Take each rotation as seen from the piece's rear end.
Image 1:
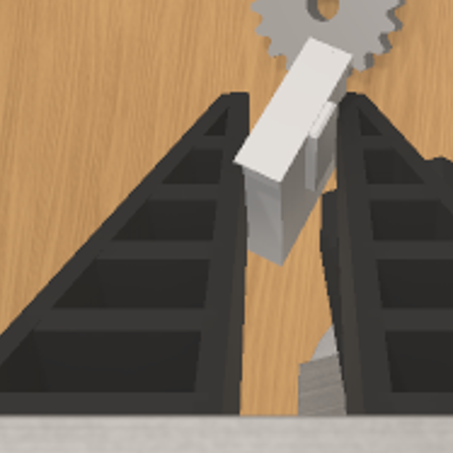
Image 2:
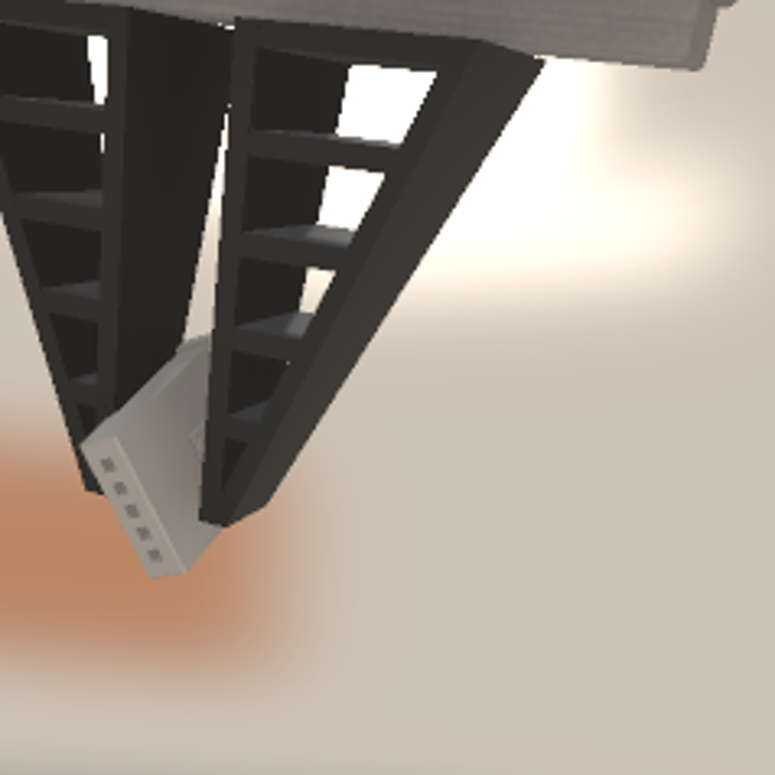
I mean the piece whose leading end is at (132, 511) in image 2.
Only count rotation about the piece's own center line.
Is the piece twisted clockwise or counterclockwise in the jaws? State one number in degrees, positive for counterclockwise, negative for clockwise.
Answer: -27

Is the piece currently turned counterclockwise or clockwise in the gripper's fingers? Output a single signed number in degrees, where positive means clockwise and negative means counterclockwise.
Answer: +27
